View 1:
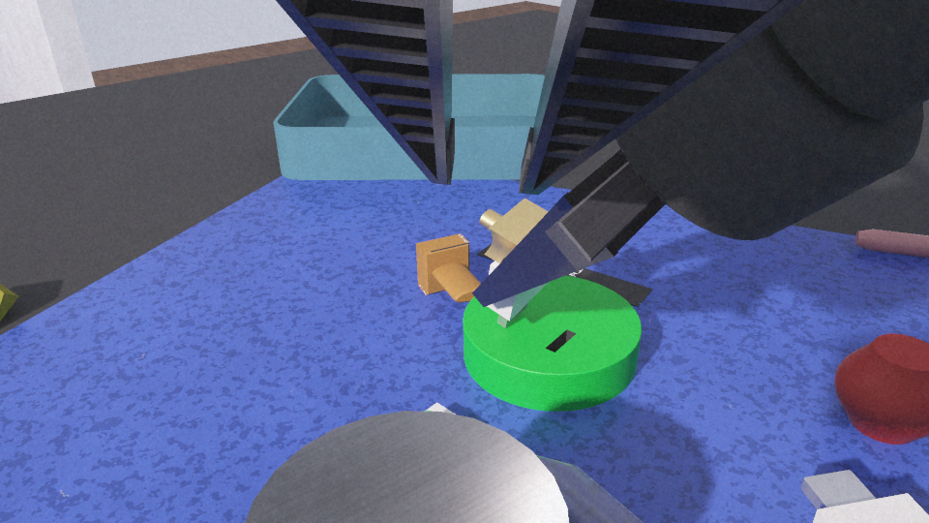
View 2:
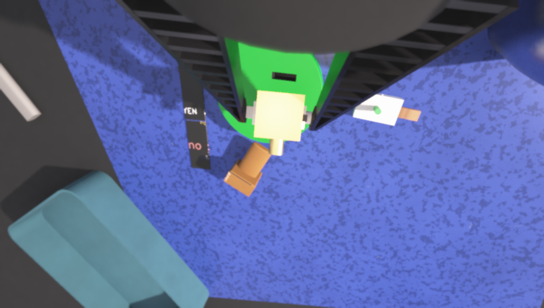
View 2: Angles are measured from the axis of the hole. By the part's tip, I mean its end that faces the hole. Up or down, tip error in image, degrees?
Down 14°
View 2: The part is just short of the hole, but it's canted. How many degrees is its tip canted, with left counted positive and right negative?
+10°
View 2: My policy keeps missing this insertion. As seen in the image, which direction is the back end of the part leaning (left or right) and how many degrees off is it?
Right, 10 degrees
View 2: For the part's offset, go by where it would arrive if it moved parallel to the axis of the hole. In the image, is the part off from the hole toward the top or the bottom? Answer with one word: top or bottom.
bottom
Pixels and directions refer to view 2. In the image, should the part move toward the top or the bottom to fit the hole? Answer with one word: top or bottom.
top
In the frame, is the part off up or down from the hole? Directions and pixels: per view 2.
down
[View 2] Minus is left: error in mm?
-2.4 mm
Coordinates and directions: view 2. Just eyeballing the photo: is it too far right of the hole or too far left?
It's too far left.
